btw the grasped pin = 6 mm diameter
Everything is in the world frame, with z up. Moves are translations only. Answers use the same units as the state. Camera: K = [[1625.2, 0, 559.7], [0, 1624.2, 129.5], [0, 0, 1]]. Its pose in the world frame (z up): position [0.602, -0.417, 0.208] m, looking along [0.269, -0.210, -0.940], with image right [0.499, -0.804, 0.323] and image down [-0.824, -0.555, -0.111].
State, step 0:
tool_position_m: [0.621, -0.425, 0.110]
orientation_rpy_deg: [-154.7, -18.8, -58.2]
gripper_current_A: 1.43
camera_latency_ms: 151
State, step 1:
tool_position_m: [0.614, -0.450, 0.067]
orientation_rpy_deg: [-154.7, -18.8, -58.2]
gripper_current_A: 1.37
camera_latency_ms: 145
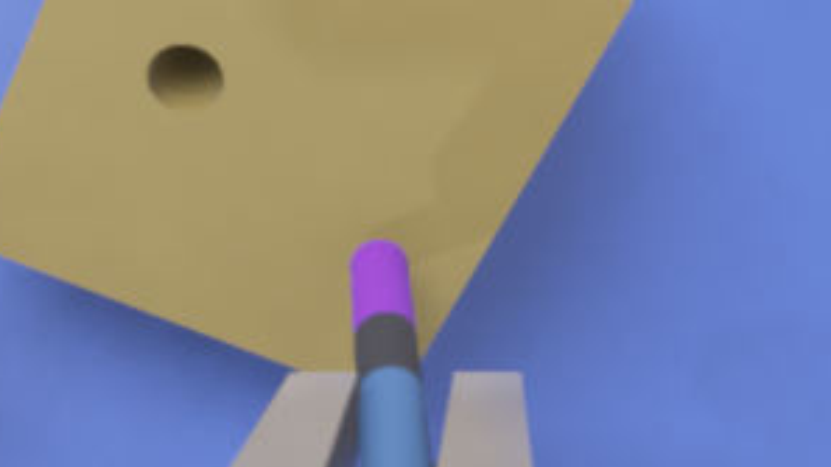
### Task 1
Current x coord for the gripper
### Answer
0.614

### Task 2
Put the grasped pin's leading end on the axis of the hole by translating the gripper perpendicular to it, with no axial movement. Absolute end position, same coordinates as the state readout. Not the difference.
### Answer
[0.617, -0.423, 0.073]

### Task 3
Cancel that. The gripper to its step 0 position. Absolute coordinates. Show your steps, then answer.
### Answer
Now at [0.614, -0.450, 0.067]
Move by [0.007, 0.025, 0.043]
x: 0.614 + 0.007 = 0.621
y: -0.450 + 0.025 = -0.425
z: 0.067 + 0.043 = 0.110
So: [0.621, -0.425, 0.110]
